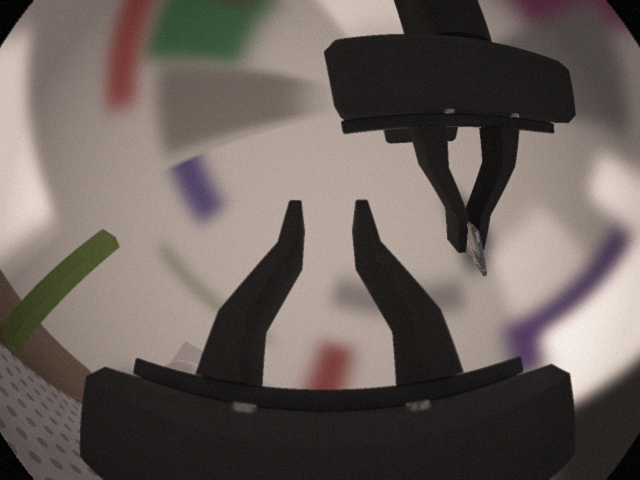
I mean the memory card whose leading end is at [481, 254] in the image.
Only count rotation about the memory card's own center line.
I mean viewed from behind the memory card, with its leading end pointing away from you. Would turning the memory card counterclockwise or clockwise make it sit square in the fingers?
counterclockwise
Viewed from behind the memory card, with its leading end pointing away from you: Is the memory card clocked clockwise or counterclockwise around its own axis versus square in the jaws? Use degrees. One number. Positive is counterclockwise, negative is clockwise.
-17
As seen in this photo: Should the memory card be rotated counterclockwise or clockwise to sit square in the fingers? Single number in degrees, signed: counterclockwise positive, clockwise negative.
-17
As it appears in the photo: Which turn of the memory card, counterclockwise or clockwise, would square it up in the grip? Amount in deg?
clockwise, 17°
